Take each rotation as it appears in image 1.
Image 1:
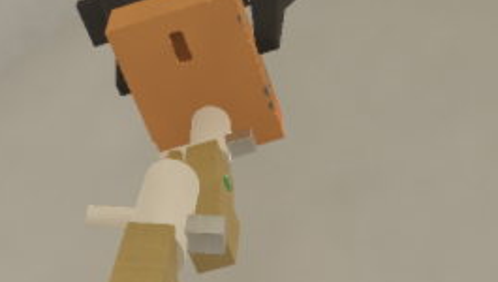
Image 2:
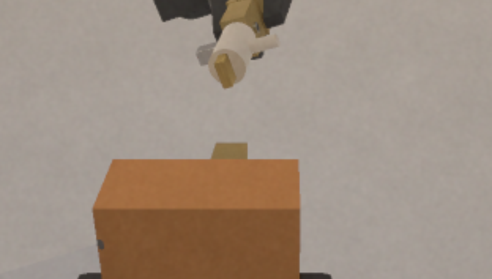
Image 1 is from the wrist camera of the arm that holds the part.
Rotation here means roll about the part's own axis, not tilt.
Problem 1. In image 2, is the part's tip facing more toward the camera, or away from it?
Toward
